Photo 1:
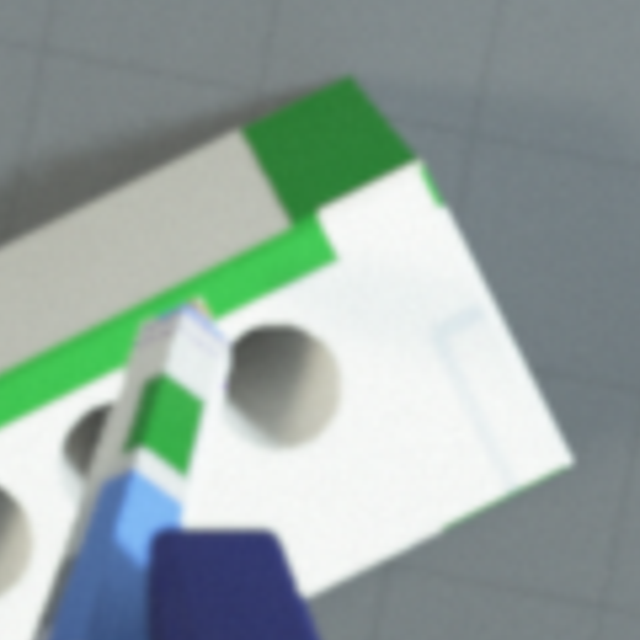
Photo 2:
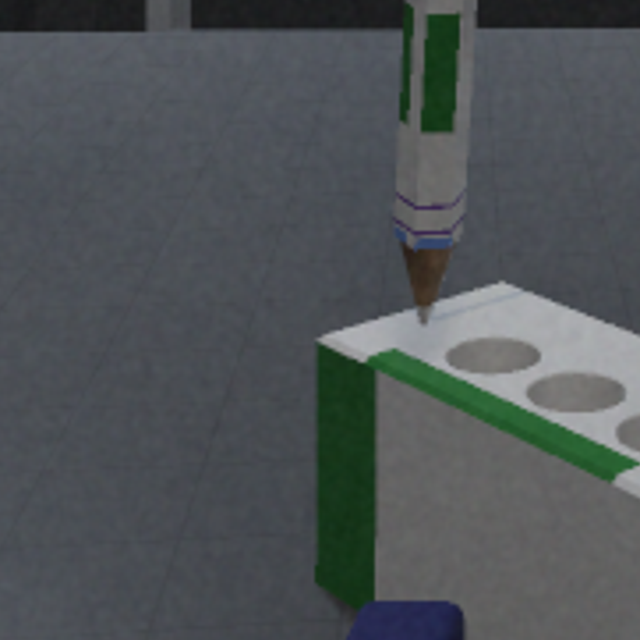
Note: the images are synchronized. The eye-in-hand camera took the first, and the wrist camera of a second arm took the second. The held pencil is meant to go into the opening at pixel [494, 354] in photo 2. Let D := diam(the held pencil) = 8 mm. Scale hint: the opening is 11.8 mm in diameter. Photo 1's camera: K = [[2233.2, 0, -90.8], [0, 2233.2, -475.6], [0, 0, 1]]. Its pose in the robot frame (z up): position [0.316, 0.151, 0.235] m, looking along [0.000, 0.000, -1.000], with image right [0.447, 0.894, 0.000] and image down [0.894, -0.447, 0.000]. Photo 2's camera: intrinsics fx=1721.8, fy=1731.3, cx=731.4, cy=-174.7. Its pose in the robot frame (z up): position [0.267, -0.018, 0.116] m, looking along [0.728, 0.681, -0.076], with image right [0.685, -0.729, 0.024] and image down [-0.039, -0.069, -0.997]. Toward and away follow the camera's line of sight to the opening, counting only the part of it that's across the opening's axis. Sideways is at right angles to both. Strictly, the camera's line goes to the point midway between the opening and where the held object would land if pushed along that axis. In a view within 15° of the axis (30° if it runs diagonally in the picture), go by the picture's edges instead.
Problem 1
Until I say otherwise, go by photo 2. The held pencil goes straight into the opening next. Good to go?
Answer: Not yet. Swing the held pencil's back end 2.4 degrees left and 12.7 degrees farther from the camera, pivoting on its leading end. Shift the held pencil 8.5 mm right and 10.1 mm farther from the camera. Then slide it straight in.
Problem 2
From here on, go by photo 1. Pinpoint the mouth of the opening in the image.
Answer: [276, 387]
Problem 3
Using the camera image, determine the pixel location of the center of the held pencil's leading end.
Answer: [197, 303]
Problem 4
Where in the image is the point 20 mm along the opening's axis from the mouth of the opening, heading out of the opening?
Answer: [317, 483]
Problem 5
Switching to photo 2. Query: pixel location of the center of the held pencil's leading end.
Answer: [423, 324]
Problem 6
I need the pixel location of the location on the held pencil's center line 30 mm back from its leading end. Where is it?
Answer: [436, 92]
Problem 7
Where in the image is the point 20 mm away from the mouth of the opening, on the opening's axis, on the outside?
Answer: [496, 197]
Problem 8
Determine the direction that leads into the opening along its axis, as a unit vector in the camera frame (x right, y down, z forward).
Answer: [-0.02, 1.00, 0.08]
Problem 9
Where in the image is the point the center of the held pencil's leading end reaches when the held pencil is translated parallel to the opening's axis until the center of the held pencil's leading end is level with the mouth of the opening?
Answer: [422, 389]
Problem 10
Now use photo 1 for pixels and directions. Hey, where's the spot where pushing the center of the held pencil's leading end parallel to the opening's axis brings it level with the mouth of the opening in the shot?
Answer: [186, 272]
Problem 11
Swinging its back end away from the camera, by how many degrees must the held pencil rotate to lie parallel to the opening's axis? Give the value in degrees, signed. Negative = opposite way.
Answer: 5.0
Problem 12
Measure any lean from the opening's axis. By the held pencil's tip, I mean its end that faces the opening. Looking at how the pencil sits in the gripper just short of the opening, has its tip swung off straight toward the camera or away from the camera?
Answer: Its tip has swung 5.0° away from the camera.
